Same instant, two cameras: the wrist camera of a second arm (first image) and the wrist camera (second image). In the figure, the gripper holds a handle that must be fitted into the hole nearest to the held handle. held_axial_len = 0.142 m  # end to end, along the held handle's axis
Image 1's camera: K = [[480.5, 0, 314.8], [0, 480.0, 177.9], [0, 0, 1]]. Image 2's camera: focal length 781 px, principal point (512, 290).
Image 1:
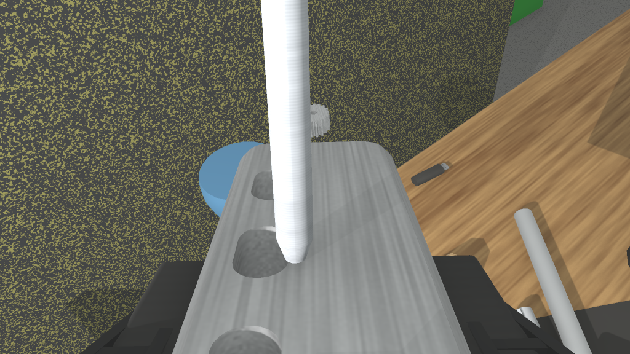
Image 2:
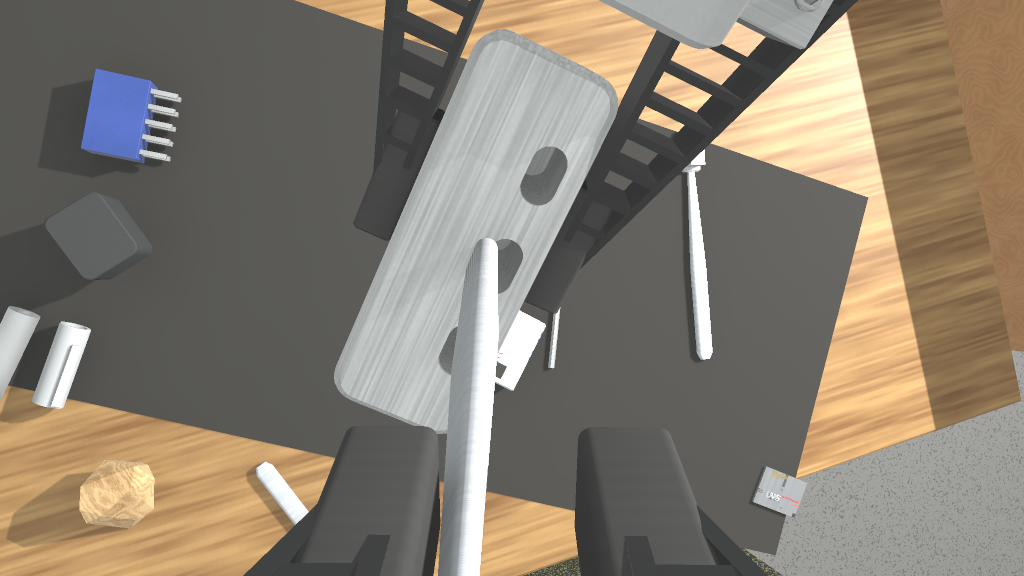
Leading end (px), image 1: (295, 249)
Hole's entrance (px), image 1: (262, 249)
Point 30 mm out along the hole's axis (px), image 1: (244, 24)
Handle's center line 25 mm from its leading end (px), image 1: (287, 69)
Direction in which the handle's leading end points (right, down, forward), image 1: [0.02, 0.89, 0.45]
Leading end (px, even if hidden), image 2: (481, 256)
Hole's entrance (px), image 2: (500, 266)
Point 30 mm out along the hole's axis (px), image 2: (498, 315)
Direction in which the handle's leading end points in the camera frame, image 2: [-0.02, -0.28, 0.96]
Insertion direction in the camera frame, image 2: [-0.01, -0.32, 0.95]
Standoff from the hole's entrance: 0 mm
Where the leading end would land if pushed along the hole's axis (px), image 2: (482, 255)
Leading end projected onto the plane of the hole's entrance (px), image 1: (295, 251)
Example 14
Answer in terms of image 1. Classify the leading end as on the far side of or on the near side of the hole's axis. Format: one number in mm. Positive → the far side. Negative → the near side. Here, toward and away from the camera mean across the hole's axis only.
-1
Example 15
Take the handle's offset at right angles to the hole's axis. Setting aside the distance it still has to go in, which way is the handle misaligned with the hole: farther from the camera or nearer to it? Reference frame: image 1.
Nearer
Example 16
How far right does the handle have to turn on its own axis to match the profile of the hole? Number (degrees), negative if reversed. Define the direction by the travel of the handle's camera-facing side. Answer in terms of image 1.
-3
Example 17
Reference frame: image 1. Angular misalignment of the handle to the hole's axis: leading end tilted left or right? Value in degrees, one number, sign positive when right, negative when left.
0
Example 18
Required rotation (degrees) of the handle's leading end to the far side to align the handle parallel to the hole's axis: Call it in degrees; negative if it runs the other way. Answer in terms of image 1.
-2
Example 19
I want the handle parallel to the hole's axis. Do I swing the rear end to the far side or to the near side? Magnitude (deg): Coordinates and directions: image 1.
Far side, 2 deg
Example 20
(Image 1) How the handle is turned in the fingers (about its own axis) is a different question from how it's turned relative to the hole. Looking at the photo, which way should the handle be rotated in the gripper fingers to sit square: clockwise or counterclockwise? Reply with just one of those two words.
counterclockwise
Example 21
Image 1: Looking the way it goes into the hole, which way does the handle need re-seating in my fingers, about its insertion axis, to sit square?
Counterclockwise
